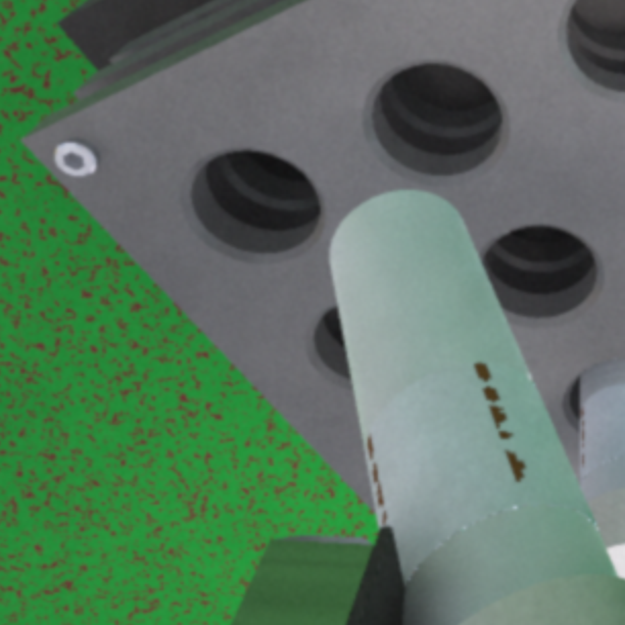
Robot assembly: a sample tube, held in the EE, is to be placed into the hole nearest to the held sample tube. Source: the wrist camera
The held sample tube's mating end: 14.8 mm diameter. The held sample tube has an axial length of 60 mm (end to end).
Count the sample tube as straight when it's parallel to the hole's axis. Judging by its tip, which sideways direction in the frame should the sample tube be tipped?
Right
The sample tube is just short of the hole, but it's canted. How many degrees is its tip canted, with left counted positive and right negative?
+18°
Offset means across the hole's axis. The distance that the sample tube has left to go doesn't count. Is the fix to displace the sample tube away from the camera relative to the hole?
Yes
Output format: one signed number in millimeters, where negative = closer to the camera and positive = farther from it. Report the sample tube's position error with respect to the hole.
-2.0
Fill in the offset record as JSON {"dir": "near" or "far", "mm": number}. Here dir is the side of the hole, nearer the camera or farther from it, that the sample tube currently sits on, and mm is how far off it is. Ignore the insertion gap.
{"dir": "near", "mm": 2.0}
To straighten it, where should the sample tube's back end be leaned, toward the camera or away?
It should be leaned away from the camera.
